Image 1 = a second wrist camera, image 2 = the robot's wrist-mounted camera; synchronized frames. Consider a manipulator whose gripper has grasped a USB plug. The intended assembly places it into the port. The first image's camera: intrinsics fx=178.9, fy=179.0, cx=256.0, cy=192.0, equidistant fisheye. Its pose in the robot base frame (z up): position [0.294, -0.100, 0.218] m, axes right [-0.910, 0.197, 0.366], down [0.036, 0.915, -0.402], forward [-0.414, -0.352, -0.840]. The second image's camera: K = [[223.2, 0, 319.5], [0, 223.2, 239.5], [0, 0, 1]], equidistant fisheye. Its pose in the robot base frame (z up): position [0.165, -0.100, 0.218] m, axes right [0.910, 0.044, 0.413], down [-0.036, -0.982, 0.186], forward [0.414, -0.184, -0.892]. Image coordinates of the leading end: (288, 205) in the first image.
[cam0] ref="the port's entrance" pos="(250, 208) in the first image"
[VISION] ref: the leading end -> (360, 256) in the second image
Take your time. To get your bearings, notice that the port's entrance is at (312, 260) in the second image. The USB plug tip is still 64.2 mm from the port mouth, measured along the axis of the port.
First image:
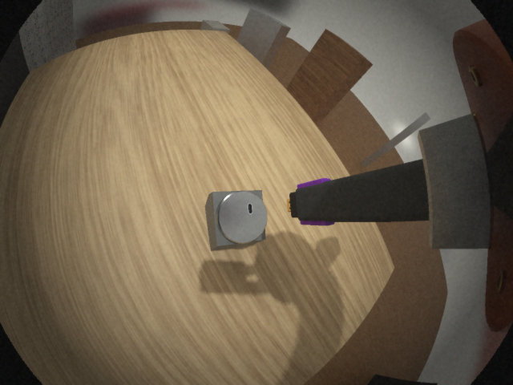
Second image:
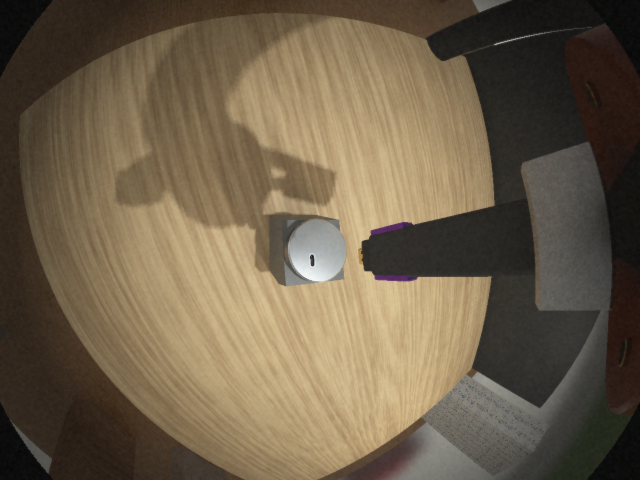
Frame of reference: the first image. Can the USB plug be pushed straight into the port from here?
Yes. It's lined up and straight, so push it straight in.

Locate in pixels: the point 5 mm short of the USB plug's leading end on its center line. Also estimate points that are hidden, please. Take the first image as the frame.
(293, 205)

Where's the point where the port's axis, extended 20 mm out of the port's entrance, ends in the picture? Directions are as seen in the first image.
(259, 207)

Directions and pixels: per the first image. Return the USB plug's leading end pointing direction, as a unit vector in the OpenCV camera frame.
[-0.41, 0.11, 0.90]

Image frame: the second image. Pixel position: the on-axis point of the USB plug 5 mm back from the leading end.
(366, 255)

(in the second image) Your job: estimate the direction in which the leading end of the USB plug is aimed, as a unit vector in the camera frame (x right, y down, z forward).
[-0.40, 0.11, 0.91]

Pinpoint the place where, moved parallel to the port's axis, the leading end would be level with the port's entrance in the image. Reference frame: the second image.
(312, 260)

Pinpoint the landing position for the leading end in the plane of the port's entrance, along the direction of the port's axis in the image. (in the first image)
(250, 208)
